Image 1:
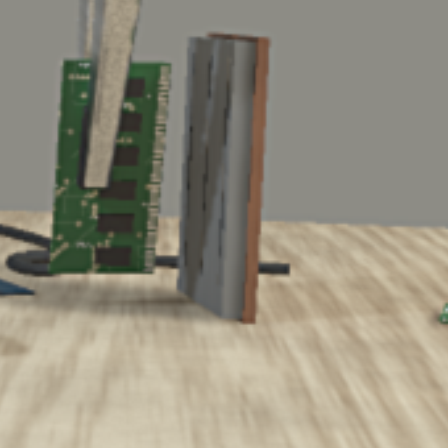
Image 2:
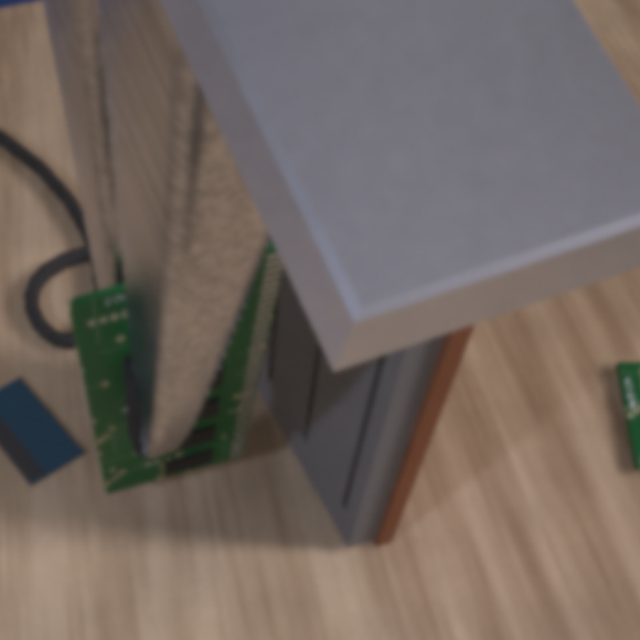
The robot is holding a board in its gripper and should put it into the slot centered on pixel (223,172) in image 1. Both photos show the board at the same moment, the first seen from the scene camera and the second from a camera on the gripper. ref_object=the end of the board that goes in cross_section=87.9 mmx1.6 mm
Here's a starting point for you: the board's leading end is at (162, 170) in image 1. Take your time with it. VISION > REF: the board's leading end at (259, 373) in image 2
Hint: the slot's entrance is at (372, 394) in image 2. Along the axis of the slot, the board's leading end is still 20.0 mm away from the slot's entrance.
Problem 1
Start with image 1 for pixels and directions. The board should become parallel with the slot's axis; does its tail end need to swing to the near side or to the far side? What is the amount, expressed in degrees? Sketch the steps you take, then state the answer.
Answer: If it were straight, the board would be seen about 76° from end-on
It's seen about 80° from end-on
Its tail end leans 80 - 76 = 4° to the far side, so its leading end points to the near side
Answer: 4° to the near side

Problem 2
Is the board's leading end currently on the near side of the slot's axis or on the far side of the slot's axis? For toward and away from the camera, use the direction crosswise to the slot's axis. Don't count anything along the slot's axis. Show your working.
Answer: Image 1: leading end at (162, 170), slot at (223, 172)
Image 2: leading end at (259, 373), slot at (372, 394)
Let g be the gap along the axis, d the offset away from image 1's camera, and s the offset downward in image 1
s ≈ -0.1 mm
In image 1 it looks 24.3 mm out along the axis: 0.96 g + 0.28 d = 24.3
In image 2 it looks -13.4 mm across the axis (down is positive): -0.73 d + 0.68 s = -13.4
Solving: g = 20.0 mm, d = 18.3 mm
Answer: Far side

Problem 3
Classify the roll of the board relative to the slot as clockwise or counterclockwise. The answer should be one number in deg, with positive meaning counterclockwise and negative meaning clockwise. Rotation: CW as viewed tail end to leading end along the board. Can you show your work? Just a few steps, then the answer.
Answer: Across its leading end, its midline runs from (153, 269) to (170, 68)
Matched to the slot, that would run from (157, 276) to (166, 64)
So it's rolled about 14° clockwise
Answer: -14

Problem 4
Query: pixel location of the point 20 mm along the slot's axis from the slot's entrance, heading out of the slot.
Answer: (173, 171)

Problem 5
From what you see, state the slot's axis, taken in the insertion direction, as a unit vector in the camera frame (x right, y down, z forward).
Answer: [0.96, 0.02, 0.27]

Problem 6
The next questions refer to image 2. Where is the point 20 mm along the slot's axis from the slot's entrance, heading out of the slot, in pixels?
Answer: (291, 422)

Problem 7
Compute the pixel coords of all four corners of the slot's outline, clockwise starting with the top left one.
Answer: (414, 214), (421, 223), (346, 508), (342, 501)

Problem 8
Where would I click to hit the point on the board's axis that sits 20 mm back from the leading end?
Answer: (179, 395)

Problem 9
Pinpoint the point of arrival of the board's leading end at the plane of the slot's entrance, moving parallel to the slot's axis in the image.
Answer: (336, 346)

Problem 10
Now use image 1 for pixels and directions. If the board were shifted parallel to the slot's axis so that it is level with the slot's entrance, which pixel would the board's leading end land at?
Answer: (211, 171)

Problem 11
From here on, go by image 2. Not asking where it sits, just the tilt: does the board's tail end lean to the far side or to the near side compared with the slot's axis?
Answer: Far side
